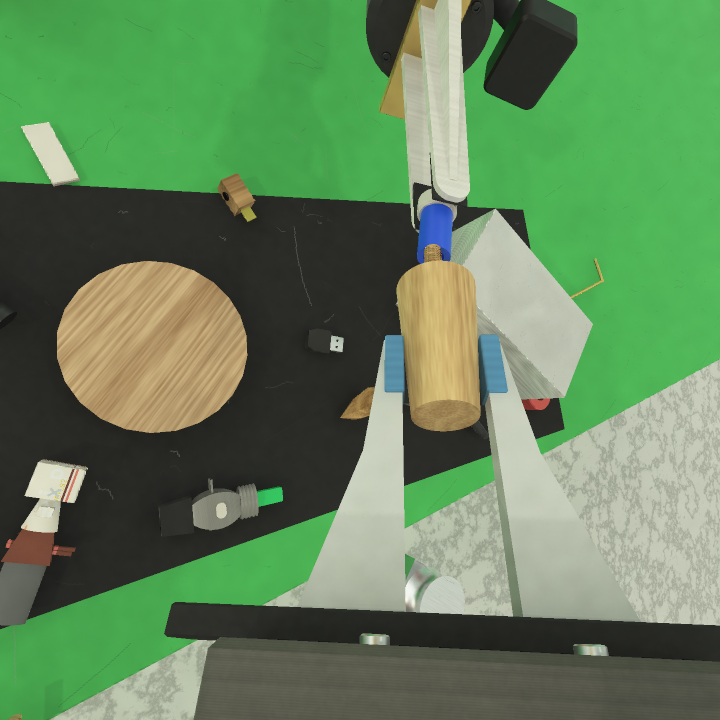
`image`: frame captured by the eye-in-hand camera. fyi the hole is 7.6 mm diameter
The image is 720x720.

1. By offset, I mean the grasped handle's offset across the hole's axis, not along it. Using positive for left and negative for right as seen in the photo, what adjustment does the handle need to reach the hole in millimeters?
-0.7 mm

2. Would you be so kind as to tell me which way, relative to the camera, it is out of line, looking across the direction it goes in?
Toward the camera

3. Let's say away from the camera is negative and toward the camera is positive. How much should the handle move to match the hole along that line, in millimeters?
-6.3 mm

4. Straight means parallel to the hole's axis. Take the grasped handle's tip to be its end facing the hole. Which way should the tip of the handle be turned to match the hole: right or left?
Right

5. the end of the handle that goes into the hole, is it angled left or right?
left

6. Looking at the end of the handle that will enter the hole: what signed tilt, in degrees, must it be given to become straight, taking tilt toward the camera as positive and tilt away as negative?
9°

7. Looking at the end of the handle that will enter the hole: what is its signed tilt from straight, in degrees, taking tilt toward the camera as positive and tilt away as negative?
-9°
